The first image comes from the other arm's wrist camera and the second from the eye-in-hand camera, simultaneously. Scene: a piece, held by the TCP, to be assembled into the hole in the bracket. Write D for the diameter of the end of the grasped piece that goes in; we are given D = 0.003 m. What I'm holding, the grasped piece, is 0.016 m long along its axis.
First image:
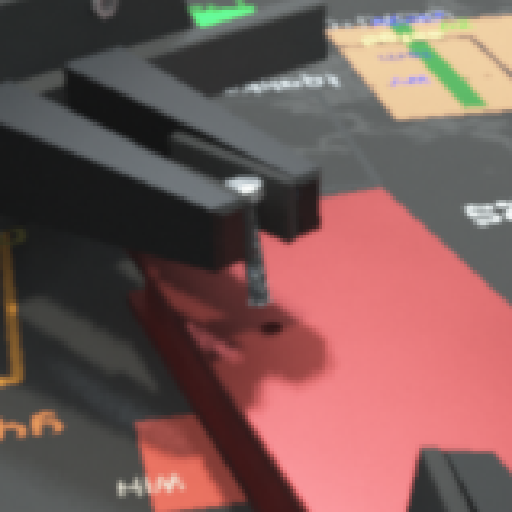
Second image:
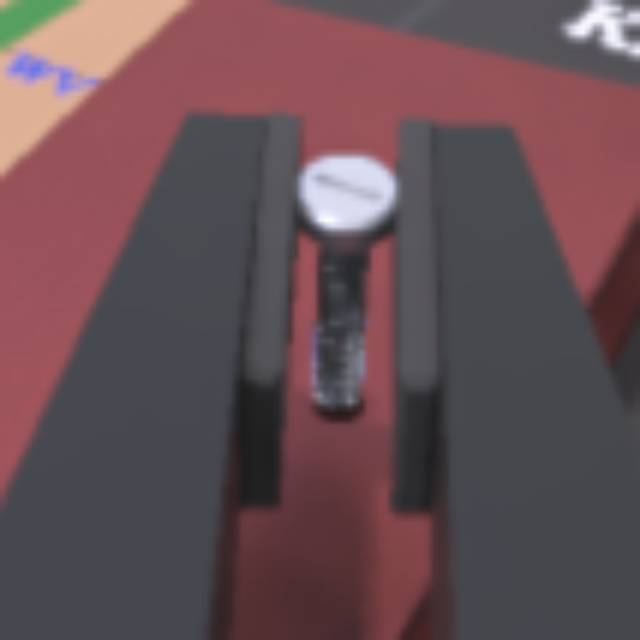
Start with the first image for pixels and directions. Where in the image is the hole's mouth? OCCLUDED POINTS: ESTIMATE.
[271, 328]
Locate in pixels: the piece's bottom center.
[260, 302]
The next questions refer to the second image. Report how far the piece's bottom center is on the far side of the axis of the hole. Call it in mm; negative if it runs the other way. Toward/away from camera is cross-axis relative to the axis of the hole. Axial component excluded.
-2
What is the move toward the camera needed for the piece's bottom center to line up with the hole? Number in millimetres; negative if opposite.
-2
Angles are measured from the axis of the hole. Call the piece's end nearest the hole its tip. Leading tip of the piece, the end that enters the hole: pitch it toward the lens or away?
Toward the lens
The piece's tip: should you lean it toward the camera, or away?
toward
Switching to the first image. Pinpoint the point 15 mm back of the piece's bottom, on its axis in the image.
[241, 194]
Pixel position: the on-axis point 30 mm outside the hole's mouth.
[263, 114]
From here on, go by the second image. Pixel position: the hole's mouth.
[339, 406]
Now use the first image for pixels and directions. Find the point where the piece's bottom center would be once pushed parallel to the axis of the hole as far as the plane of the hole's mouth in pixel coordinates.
[261, 322]
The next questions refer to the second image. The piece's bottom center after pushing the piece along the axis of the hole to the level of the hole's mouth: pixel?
[336, 428]
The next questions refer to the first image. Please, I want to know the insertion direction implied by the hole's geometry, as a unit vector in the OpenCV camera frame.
[0.10, 0.85, 0.52]
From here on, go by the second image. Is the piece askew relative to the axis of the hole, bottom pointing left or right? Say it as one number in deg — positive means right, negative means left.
0
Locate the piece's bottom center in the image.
[337, 389]
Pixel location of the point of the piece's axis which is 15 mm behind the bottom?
[346, 206]
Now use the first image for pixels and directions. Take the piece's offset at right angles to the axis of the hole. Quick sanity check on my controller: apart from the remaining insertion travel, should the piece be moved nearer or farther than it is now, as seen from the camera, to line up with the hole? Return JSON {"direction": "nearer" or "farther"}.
{"direction": "nearer"}
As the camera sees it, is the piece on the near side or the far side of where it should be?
the far side
